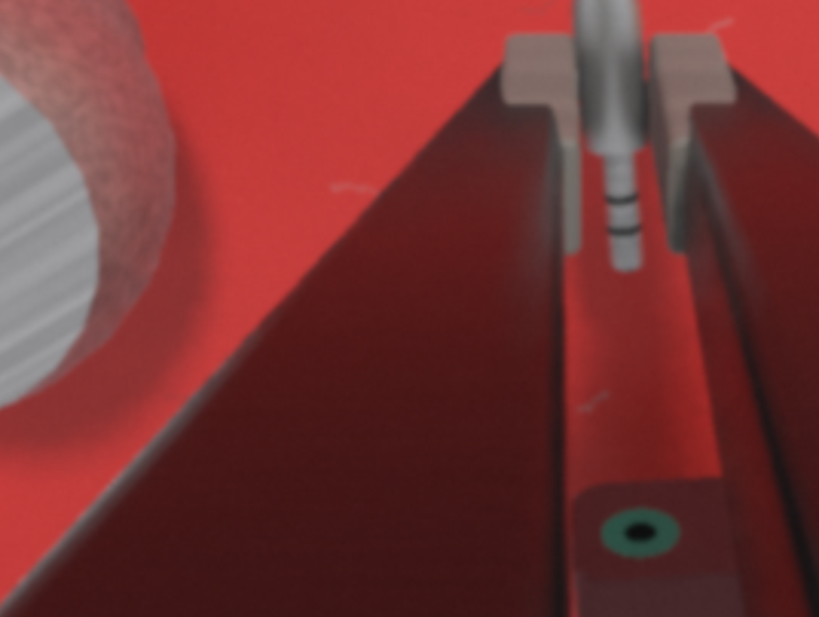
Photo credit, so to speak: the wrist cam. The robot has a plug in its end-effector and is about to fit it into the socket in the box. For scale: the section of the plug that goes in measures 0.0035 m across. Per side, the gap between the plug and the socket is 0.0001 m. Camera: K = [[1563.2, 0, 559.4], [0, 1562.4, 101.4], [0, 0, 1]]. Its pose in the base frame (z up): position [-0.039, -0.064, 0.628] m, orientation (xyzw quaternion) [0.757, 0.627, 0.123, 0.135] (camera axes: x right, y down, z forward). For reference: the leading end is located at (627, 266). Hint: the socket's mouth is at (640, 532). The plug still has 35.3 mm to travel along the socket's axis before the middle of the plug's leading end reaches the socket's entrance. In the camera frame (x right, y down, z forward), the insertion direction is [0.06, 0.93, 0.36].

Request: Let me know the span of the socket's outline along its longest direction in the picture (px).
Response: 33 px

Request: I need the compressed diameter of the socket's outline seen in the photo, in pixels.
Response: 20 px

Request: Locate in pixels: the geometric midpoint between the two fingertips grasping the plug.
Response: (611, 82)

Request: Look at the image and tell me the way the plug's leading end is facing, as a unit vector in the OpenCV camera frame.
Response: [0.09, 0.94, 0.33]

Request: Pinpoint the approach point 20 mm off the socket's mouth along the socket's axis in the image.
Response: (632, 380)

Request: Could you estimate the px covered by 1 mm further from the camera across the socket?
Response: 5.4

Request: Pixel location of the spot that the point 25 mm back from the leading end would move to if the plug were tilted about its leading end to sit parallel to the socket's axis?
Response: (615, 39)

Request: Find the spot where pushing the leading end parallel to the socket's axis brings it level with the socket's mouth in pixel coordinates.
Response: (642, 547)

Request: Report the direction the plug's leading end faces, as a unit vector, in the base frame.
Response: [1.00, -0.10, 0.03]

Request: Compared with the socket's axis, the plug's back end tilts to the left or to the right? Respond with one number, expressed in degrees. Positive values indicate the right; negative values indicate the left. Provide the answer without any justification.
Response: -2

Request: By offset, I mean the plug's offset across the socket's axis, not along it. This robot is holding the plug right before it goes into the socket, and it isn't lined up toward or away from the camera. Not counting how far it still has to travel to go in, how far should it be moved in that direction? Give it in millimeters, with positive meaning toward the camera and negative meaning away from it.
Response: -3 mm

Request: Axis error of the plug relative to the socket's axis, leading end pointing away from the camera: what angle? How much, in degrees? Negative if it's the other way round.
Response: -2

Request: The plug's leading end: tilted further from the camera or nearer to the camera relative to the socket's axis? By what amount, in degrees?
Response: nearer, 2°

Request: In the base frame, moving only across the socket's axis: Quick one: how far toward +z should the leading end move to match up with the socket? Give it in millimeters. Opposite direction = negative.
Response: -3

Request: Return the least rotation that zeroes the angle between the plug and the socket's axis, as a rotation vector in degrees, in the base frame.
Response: [0, 2, -2]

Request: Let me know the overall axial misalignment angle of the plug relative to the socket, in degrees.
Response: 2°
